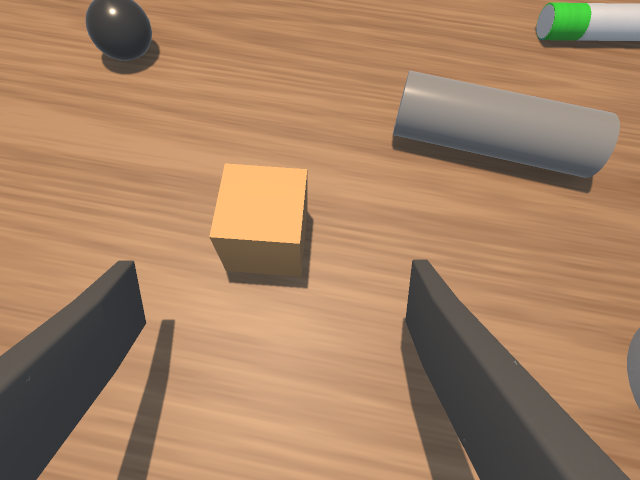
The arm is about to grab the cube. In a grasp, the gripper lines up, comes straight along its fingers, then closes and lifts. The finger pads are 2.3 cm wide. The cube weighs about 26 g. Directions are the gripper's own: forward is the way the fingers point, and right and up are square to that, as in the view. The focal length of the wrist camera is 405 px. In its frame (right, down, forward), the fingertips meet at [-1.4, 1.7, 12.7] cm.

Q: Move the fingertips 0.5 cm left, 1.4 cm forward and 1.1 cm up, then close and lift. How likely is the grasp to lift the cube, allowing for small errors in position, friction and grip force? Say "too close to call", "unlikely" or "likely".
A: too close to call
